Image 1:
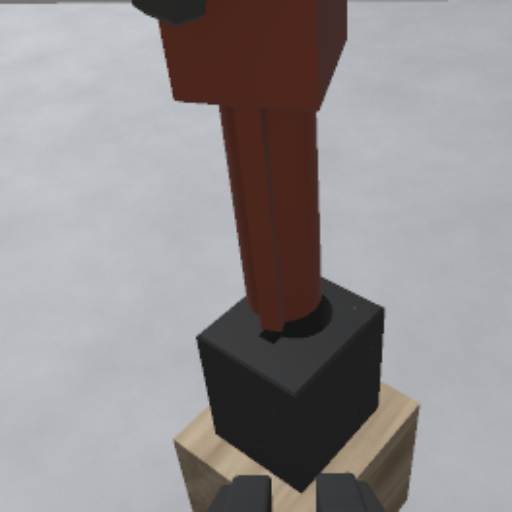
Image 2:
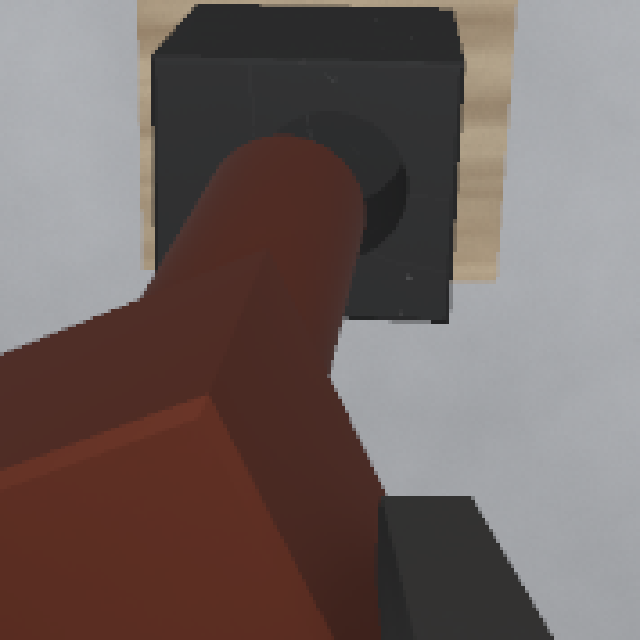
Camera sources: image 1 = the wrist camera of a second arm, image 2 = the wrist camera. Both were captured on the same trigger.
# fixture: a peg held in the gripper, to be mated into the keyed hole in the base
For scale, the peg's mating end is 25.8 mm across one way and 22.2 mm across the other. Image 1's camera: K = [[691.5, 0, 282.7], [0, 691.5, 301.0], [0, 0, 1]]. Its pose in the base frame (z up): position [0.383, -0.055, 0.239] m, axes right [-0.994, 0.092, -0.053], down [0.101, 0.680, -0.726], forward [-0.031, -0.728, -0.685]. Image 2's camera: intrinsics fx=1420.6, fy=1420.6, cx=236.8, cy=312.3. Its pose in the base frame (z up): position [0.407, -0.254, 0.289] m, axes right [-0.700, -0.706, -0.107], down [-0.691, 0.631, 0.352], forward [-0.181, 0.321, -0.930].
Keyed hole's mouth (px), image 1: (296, 312)
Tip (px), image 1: (284, 293)
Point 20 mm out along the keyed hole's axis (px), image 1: (294, 263)
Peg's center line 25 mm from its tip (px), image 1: (278, 228)
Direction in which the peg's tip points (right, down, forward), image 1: [0.06, 0.69, 0.72]
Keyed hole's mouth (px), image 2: (329, 188)
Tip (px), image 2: (284, 213)
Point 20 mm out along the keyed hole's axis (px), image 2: (322, 229)
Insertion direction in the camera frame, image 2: [0.11, -0.35, 0.93]
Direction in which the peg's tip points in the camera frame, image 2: [0.16, -0.38, 0.91]
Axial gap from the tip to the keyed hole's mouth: 12 mm
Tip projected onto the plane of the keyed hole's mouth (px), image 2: (290, 189)
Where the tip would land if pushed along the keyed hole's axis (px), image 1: (286, 323)

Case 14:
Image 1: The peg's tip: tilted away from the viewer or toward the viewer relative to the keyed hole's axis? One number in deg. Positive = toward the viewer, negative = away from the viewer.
-3

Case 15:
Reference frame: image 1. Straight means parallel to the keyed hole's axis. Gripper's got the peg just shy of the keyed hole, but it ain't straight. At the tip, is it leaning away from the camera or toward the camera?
Away

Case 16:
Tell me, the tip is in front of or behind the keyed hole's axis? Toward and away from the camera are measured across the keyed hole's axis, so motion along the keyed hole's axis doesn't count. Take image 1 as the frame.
In front

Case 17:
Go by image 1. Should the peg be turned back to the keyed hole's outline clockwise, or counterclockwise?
clockwise

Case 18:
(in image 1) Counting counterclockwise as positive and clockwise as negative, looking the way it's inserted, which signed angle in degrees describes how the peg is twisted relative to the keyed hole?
26°

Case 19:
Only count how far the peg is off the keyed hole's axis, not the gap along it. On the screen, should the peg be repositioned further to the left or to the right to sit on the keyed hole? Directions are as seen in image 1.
It should be repositioned further to the right.
